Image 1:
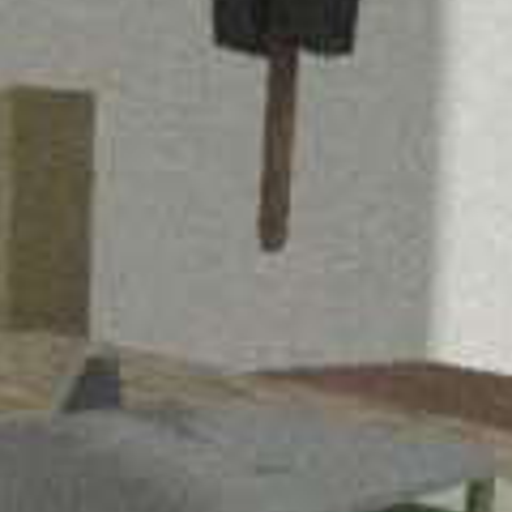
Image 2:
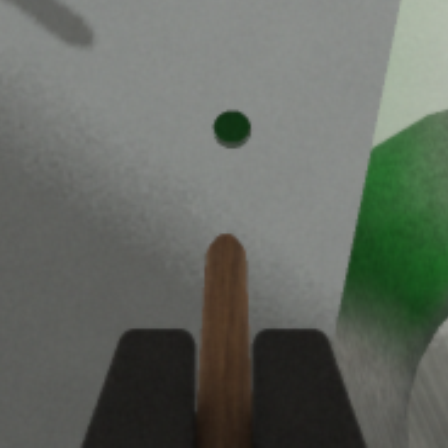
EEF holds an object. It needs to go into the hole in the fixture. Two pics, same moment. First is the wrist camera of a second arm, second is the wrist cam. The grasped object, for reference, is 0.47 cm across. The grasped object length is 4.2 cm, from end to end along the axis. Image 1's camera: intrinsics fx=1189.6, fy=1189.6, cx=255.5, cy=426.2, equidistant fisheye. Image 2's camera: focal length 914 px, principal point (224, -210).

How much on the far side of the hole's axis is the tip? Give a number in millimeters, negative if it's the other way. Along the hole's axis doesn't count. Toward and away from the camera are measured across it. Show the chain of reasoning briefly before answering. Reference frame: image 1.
Image 1: tip at (271, 251), hole at (269, 470)
Image 2: tip at (226, 246), hole at (232, 129)
Let g be the gap along the axis, d the offset away from image 1's camera, and s the offset to the right in image 1
s ≈ -0.9 mm
In image 1 it looks 33.9 mm out along the axis: 0.98 g + 0.22 d = 33.9
In image 2 it looks 12.9 mm out along the axis: 0.37 g - 0.82 d - 0.43 s = 12.9
Solving: g = 34.5 mm, d = 0.3 mm
Answer: +0.3
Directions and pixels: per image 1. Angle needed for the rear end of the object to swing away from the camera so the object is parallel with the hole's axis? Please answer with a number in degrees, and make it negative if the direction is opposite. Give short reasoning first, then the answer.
If it were straight, the object would be seen about 88° from end-on
It's seen about 92° from end-on
Its rear end leans 92 - 88 = 4° farther from the camera, so its tip points closer to the camera
Answer: -4
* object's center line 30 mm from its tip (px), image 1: (283, 61)
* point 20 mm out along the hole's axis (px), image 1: (274, 345)
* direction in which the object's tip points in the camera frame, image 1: [-0.06, 0.99, 0.12]
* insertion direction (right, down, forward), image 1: [-0.03, 0.98, 0.18]
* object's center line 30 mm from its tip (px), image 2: (224, 407)
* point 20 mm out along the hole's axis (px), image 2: (233, 188)
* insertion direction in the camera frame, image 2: [0.00, -0.02, 1.00]
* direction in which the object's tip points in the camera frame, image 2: [0.01, 0.05, 1.00]
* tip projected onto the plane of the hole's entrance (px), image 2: (225, 130)
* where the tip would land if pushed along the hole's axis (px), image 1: (264, 469)
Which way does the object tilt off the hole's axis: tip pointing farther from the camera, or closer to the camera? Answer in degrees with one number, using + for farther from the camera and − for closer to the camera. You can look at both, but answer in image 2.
+4
